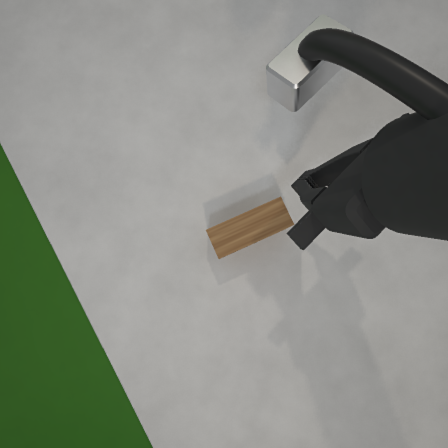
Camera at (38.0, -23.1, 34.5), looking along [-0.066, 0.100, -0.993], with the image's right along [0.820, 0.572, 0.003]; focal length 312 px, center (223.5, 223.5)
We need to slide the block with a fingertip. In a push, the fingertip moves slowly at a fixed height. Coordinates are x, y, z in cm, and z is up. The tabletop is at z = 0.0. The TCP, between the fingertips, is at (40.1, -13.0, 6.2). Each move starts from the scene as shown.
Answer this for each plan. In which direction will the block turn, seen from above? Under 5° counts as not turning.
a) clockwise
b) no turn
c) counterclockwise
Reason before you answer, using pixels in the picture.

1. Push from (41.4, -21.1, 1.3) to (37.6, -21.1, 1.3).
Center of mass: (248, 229)
Path: (260, 264) to (230, 243)
Looking along the push, its line passes 2.2 cm left of the center of mass.
Pushing on the left turns it clockwise.
Answer: a

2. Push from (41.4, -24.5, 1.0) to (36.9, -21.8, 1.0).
Center of mass: (248, 229)
Path: (241, 290) to (221, 245)
Looking along the push, its line passes 3.2 cm left of the center of mass.
Pushing on the left turns it clockwise.
Answer: a

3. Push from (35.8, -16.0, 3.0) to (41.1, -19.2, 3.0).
Center of mass: (248, 229)
Path: (244, 191) to (270, 247)
Looking along the push, its line passes 1.2 cm left of the center of mass.
Pushing on the left turns it clockwise.
Answer: a
